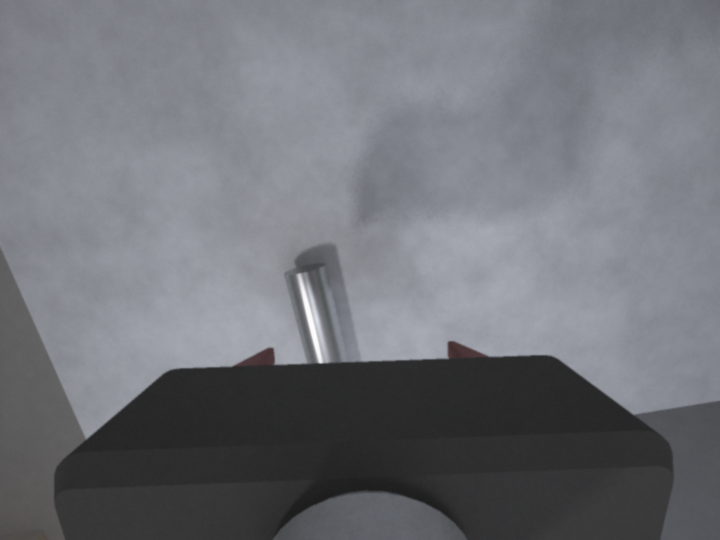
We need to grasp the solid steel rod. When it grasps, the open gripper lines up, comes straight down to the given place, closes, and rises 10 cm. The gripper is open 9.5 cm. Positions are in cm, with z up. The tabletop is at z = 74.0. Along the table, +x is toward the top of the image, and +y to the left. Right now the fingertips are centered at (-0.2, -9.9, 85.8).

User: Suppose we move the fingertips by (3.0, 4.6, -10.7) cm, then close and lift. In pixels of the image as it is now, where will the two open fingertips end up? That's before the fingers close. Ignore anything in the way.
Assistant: (253, 264) and (360, 260)

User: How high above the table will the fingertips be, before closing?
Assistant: 1.1 cm

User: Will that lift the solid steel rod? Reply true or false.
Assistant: false
